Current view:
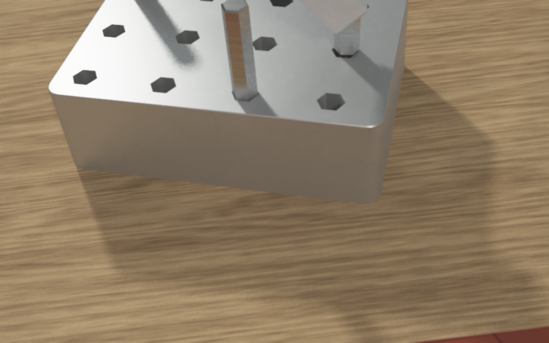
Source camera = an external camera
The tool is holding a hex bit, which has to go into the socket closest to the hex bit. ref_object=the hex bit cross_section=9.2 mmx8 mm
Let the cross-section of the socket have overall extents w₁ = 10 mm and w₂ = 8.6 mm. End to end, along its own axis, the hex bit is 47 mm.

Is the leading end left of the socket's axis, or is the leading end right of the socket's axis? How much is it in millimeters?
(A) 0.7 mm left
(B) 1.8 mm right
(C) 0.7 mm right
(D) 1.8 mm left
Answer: C
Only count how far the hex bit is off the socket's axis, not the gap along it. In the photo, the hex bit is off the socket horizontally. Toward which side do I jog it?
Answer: The left side
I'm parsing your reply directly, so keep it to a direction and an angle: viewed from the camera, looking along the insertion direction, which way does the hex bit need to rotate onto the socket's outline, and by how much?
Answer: clockwise 9°
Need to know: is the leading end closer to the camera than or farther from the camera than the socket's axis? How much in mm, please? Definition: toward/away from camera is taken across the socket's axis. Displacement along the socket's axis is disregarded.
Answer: farther, 0.1 mm
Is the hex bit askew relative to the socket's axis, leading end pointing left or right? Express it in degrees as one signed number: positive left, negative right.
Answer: 1
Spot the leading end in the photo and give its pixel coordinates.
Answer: (346, 49)
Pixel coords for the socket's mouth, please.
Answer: (344, 50)
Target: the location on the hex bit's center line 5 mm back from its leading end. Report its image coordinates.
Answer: (347, 38)
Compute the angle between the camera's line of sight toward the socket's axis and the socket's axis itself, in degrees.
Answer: 53°
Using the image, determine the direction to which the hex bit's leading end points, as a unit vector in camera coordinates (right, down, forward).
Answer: [0.05, 0.72, 0.70]
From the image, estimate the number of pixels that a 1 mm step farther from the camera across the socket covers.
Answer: 1.7
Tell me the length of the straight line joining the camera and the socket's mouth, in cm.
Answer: 28.6 cm
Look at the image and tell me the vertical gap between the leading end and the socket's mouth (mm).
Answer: 0.3 mm
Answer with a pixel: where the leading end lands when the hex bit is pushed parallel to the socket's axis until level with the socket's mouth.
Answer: (346, 50)
